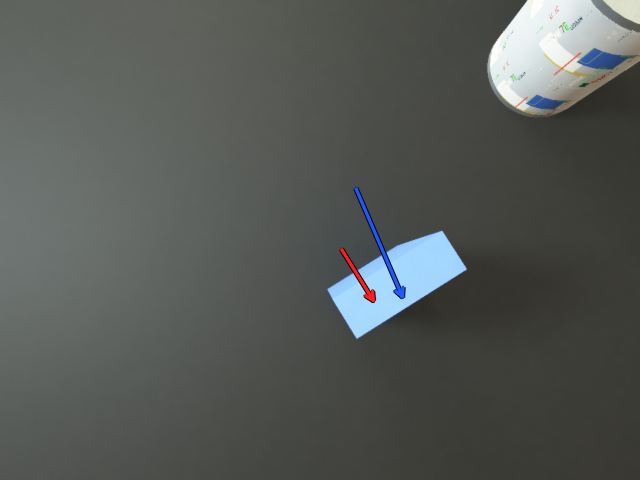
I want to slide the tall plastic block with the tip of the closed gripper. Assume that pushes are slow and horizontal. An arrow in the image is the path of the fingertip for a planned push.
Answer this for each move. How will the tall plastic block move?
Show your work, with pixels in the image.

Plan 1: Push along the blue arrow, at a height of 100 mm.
Center of mass: (381, 281)
Path: (356, 189) to (402, 296)
The push is 100 mm up, and the edge of the base is 11 mm past the center of mass.
Tipping takes table friction over about 0.1, and most tables have more.
Answer: It starts to tip over.
